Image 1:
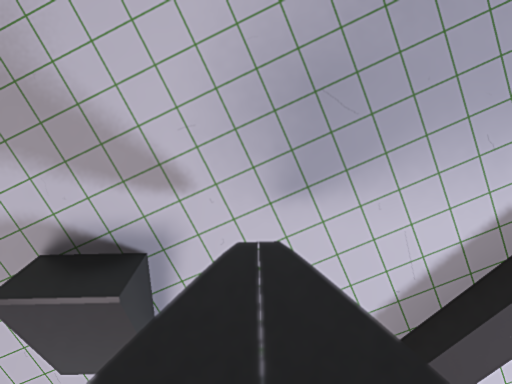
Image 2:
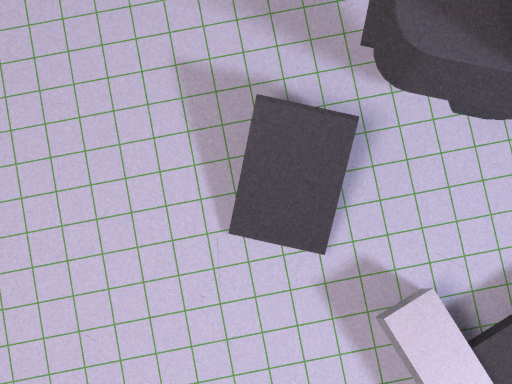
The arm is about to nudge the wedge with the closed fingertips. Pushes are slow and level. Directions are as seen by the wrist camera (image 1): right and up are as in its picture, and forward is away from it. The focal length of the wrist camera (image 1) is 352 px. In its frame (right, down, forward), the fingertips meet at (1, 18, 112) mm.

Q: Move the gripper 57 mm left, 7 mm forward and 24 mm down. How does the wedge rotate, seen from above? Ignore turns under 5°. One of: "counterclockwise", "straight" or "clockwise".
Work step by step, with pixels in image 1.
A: The push goes from (258, 247) to (87, 316).
In image 1, it goes mostly left.
The center of mass is at (89, 314). Projected to the push's height, it's at (70, 340).
The push's line passes above the center of mass.
Pushing left, above the center of mass, turns it counterclockwise.
Answer: counterclockwise

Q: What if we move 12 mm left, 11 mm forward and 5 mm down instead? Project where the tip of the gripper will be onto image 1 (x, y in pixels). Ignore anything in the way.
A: (222, 256)
